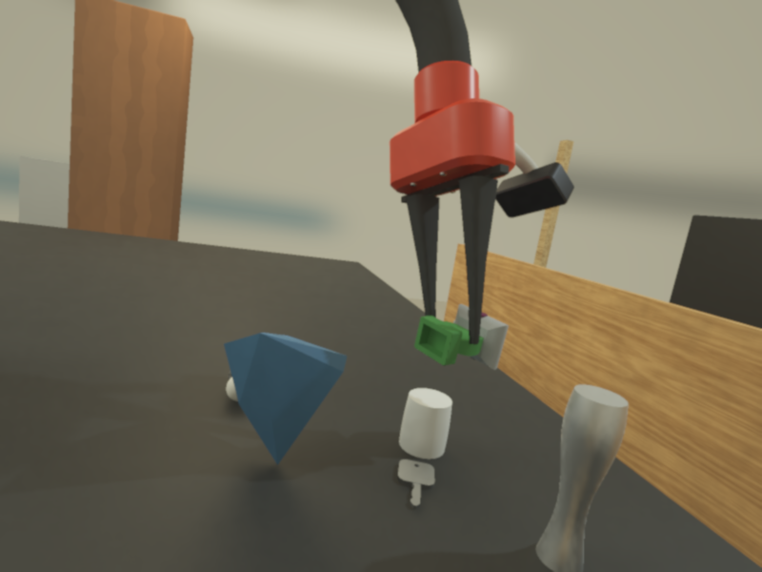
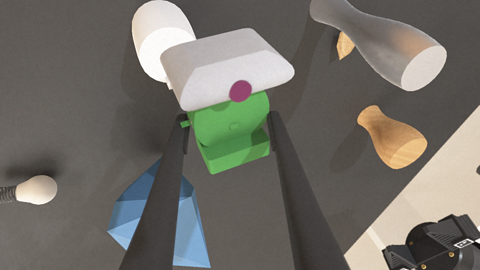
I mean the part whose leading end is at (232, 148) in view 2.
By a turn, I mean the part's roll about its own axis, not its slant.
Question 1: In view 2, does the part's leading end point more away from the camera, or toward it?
Away
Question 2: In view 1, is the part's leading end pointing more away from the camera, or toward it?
Toward
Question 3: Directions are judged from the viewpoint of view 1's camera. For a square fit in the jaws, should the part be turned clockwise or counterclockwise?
Counterclockwise
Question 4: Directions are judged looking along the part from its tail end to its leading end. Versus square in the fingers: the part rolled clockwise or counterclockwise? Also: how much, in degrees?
19.9° counterclockwise
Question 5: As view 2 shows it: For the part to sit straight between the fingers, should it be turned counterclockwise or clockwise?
Clockwise
